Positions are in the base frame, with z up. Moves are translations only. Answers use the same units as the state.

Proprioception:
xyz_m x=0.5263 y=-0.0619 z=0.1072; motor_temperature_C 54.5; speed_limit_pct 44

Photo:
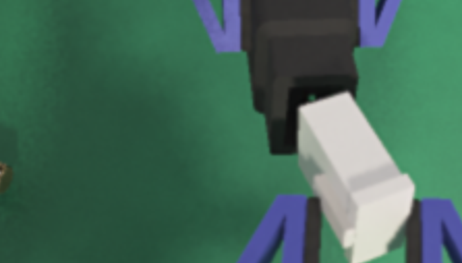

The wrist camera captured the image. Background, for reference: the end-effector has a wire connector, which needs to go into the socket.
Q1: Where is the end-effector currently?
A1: x=0.5263 y=-0.0619 z=0.1072
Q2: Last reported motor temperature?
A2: 54.5 C
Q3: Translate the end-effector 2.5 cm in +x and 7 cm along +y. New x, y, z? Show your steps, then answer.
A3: Now at x=0.5263 y=-0.0619 z=0.1072
Move by x=0.0250 y=0.0700 z=0.0000
x: 0.5263 + 0.0250 = 0.5513
y: -0.0619 + 0.0700 = 0.0081
z: 0.1072 + 0.0000 = 0.1072
Final answer: x=0.5513 y=0.0081 z=0.1072
